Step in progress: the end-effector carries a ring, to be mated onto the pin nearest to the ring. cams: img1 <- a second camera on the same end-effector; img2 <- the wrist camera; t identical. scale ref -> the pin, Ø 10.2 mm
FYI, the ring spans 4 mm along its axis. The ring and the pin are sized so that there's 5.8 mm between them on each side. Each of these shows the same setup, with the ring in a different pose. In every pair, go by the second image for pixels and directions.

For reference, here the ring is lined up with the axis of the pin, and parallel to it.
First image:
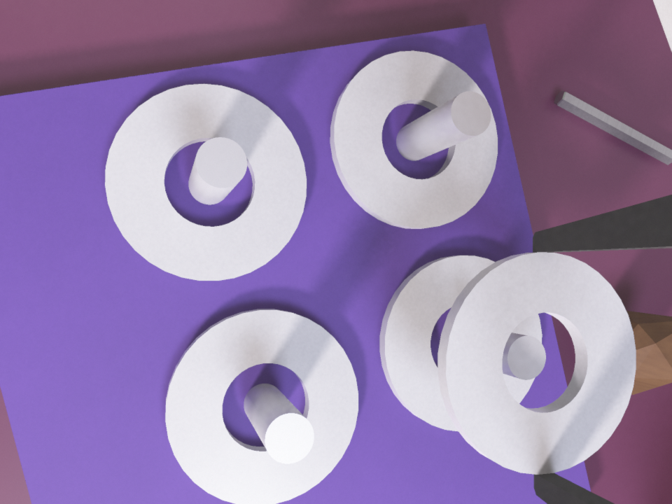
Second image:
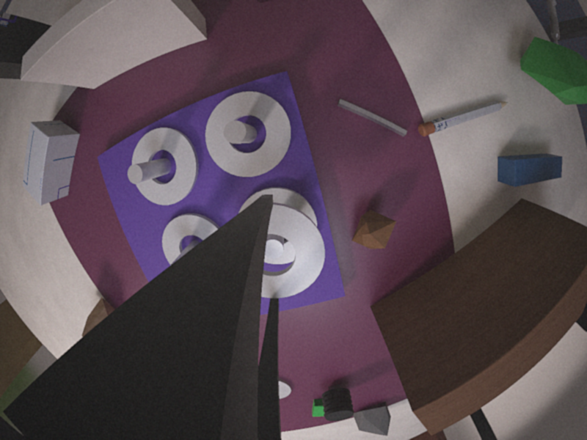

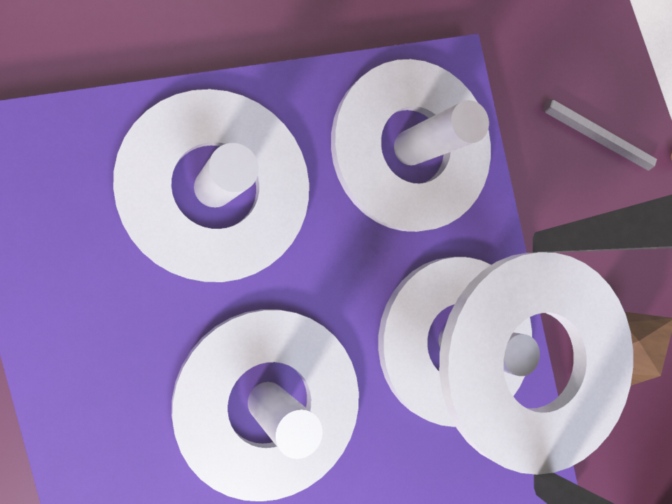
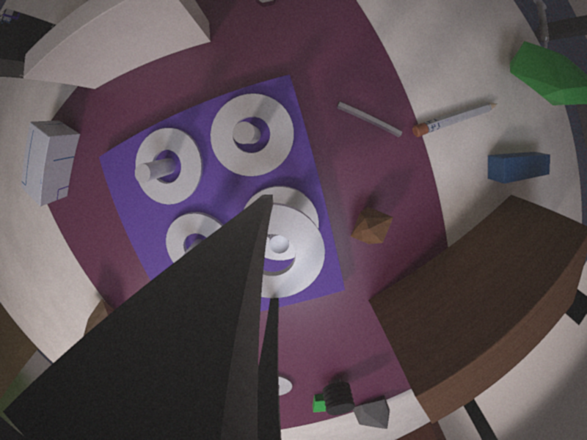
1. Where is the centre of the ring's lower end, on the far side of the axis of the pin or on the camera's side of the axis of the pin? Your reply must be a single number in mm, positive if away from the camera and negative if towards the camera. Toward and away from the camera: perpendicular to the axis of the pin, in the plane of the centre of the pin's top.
0
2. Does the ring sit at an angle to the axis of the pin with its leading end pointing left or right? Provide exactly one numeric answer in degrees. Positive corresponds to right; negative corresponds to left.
0.2
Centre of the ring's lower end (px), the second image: (272, 252)
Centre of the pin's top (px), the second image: (279, 244)

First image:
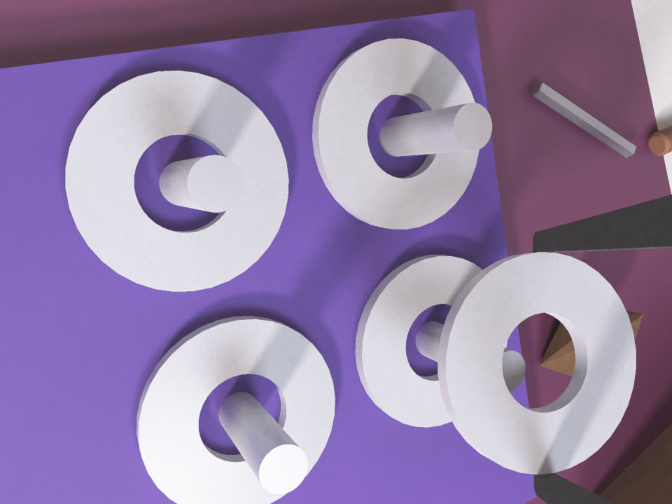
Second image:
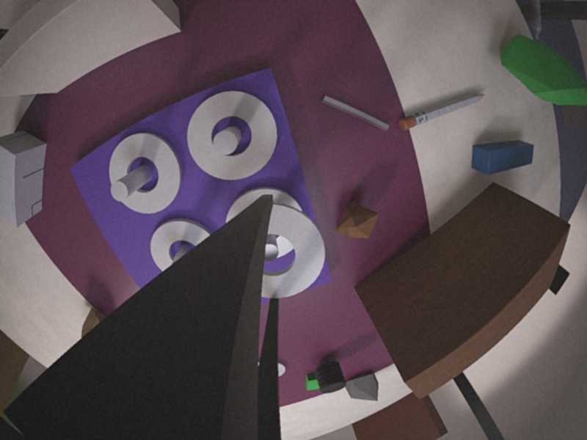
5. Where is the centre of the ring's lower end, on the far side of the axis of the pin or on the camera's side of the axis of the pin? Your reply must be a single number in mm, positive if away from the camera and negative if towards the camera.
-4
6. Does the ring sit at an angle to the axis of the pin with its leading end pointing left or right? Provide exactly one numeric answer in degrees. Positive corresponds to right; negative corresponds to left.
8.3
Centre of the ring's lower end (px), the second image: (272, 252)
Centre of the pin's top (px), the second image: (268, 252)

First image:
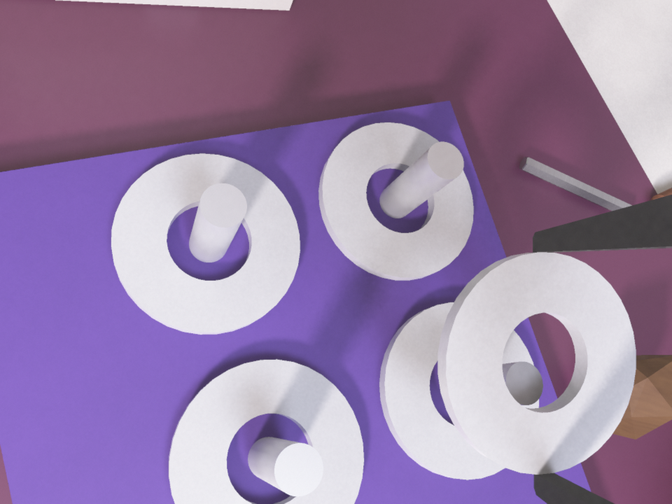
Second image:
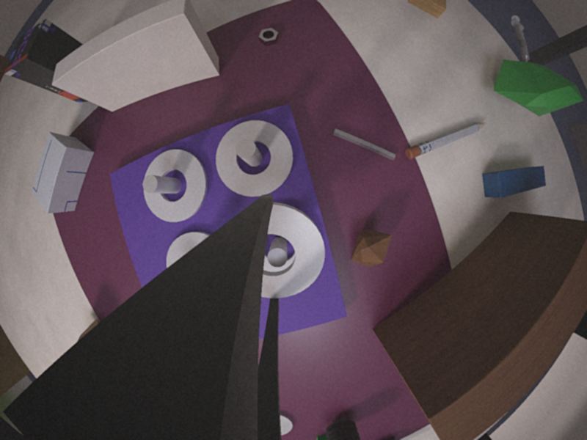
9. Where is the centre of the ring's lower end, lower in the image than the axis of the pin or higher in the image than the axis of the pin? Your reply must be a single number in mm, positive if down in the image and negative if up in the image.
-5
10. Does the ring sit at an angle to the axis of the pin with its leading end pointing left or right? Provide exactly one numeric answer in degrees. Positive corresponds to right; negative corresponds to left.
1.2
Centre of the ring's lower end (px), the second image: (272, 252)
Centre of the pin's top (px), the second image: (277, 257)
